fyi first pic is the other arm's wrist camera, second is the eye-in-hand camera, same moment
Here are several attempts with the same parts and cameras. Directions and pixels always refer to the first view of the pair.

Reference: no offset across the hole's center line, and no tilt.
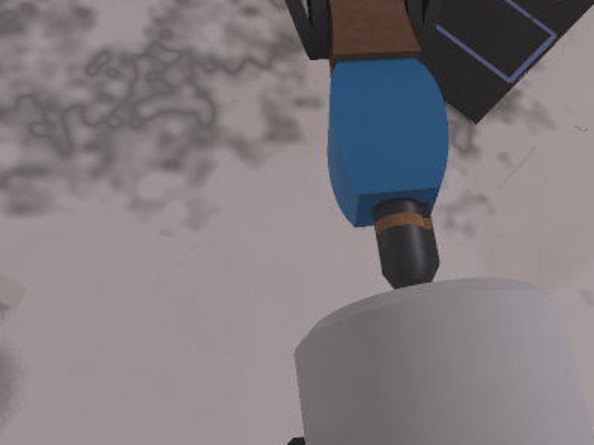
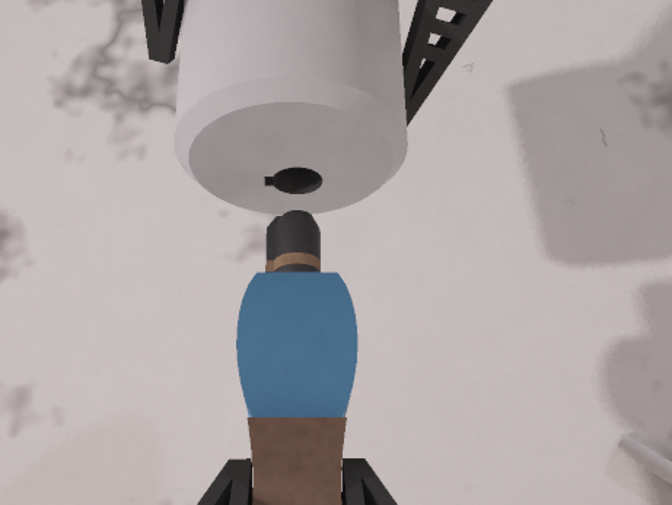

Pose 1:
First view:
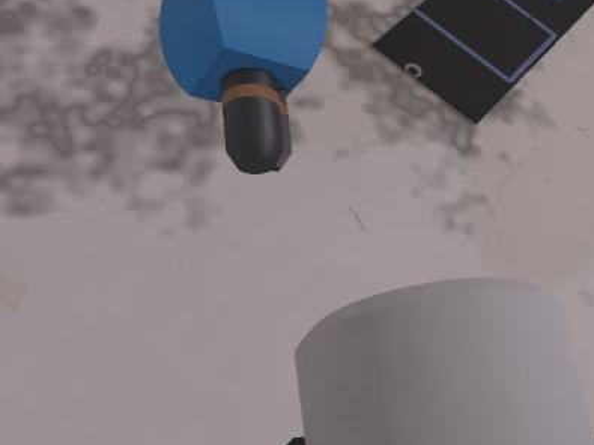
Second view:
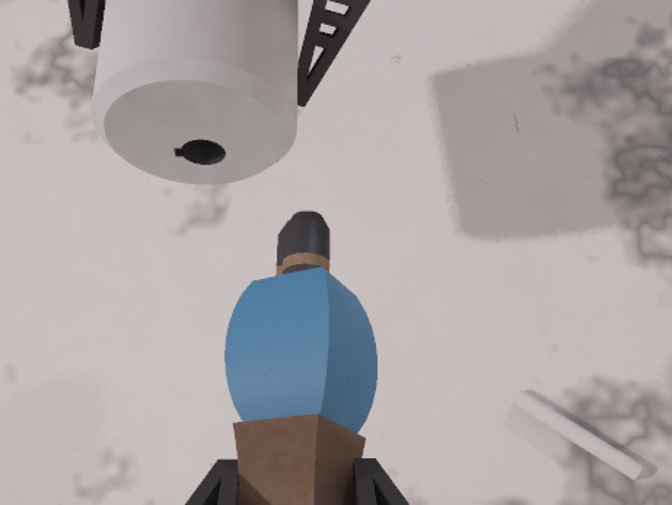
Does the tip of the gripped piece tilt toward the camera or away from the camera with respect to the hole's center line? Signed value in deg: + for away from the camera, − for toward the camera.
0

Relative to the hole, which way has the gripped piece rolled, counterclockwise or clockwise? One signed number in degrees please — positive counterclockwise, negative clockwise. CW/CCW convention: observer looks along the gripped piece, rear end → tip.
29

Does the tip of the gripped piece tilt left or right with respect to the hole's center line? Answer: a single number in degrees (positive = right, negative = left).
-1

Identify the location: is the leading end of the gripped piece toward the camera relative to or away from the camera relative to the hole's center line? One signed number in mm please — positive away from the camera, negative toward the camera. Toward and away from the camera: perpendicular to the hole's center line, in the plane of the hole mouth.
-15

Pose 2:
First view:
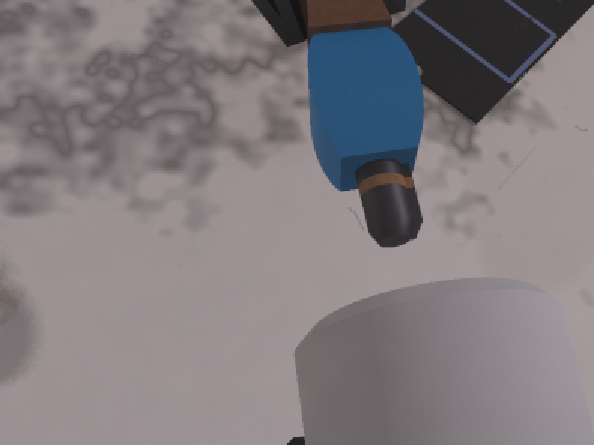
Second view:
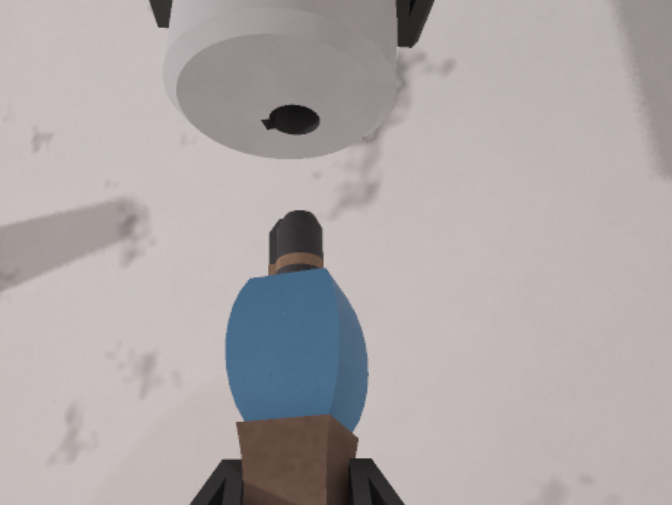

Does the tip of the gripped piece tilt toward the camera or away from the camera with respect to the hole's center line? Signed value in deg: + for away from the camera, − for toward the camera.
1

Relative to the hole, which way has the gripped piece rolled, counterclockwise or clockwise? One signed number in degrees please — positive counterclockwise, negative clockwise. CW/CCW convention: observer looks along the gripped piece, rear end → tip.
-1

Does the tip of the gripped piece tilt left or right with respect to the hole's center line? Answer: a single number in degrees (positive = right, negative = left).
3

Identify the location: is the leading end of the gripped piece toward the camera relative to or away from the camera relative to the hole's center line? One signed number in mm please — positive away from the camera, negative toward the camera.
4
